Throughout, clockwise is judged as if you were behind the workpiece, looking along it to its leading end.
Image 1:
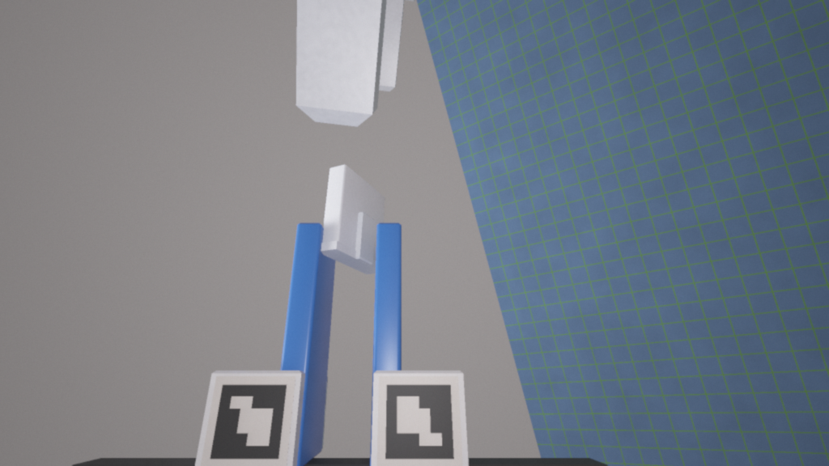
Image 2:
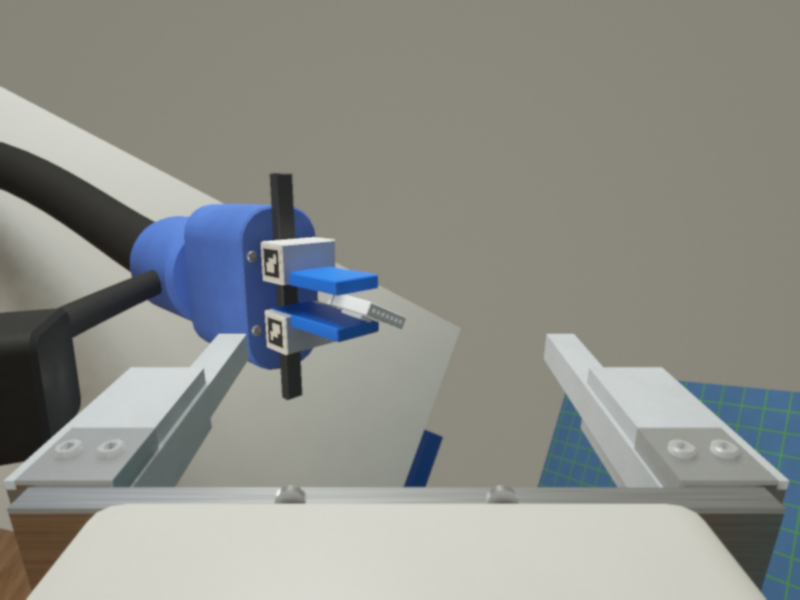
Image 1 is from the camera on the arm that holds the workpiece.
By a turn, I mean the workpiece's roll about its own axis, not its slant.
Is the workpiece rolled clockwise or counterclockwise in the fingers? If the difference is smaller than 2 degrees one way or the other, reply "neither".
counterclockwise
